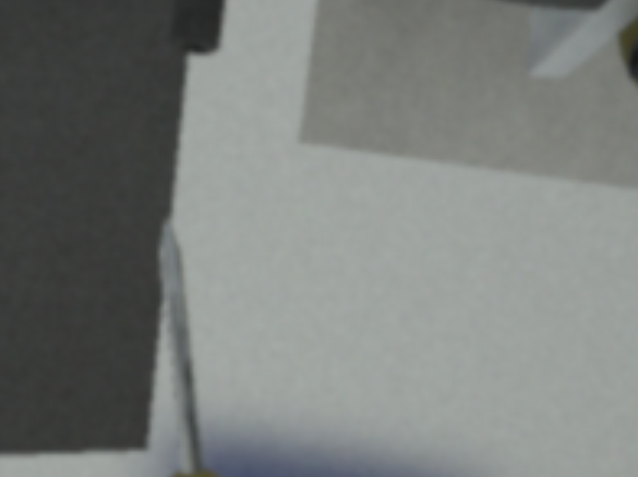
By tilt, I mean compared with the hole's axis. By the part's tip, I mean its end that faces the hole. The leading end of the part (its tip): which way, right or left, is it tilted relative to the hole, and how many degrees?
Left, 13°

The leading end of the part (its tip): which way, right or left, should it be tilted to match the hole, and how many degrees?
Right, 13°
